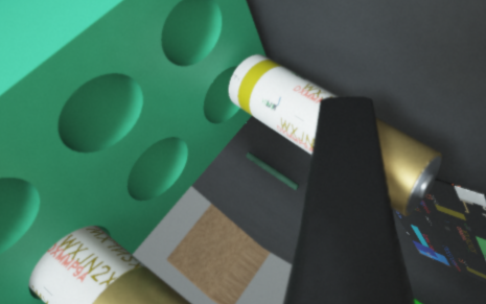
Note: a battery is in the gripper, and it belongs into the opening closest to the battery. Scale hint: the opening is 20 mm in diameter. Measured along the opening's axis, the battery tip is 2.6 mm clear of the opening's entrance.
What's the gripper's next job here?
Swing the battery's tail end 4° toward the top of the picture and 5° further from the camera, pivoting on its leading end. Move the battery 7.6 mm toward the bottom of the picture and 3.5 mm nearer to the camera. Then guide it straight in.
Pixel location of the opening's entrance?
(227, 95)
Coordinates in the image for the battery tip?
(250, 80)
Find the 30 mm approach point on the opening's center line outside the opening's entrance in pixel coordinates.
(303, 135)
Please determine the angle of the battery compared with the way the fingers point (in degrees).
52
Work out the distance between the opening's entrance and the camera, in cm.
13.9 cm
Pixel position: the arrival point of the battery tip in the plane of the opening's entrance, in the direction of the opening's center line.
(244, 77)
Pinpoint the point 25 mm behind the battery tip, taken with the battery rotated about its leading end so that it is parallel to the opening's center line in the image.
(313, 111)
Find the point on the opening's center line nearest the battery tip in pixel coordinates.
(233, 98)
